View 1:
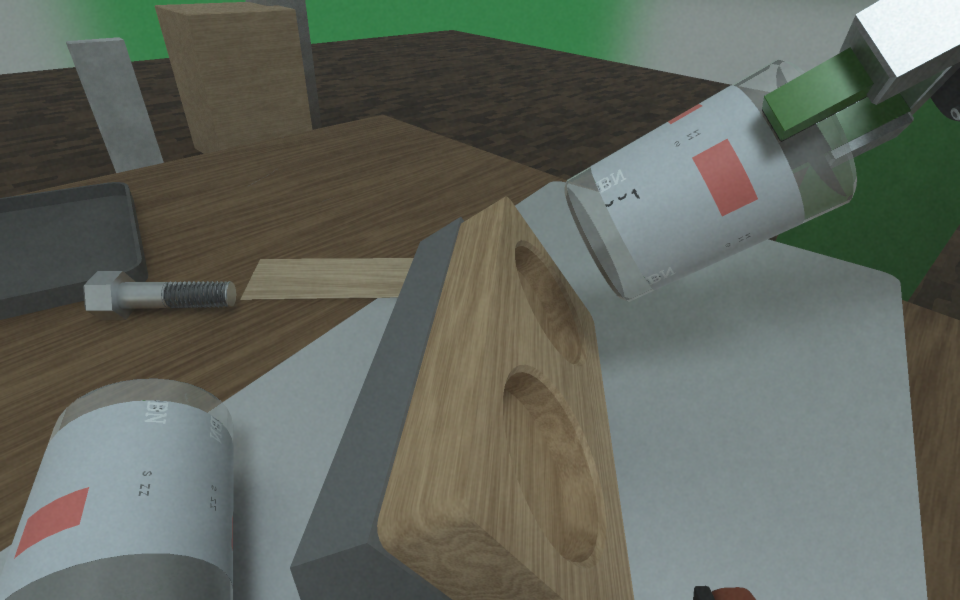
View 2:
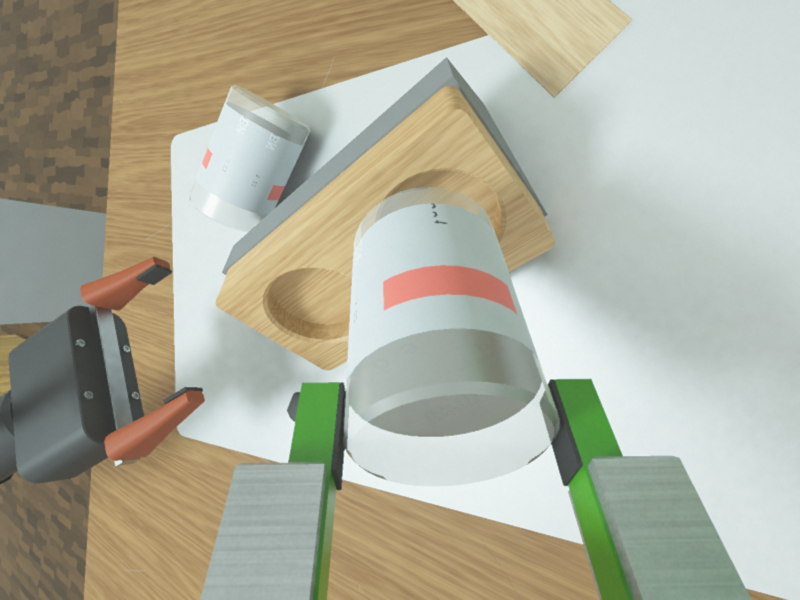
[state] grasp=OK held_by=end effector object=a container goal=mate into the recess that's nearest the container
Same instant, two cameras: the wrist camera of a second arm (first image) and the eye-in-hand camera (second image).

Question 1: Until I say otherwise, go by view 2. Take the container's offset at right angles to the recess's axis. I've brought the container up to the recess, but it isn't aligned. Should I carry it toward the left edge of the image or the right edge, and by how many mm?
The right edge, 8.2 mm
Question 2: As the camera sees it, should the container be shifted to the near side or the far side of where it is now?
the far side
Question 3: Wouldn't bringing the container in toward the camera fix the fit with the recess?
No
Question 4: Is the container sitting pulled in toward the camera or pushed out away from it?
Pulled in toward the camera, 15.0 mm.
